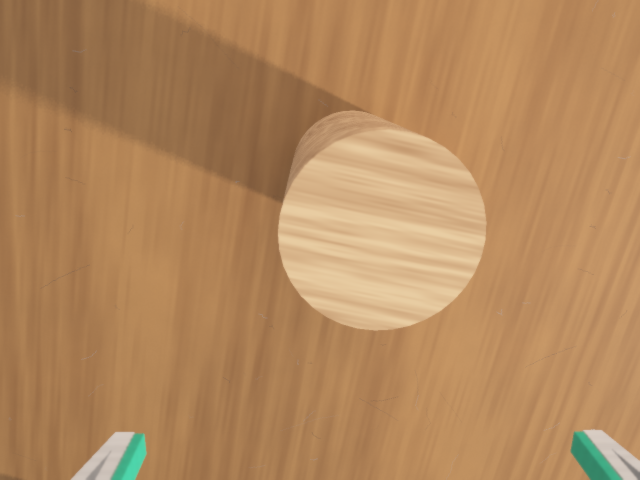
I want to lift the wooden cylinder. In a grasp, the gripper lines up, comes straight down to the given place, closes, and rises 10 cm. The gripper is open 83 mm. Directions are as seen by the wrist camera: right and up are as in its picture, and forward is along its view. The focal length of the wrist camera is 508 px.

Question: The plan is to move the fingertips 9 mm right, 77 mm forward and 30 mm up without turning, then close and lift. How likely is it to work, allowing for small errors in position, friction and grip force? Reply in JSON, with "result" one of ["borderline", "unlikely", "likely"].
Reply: {"result": "unlikely"}
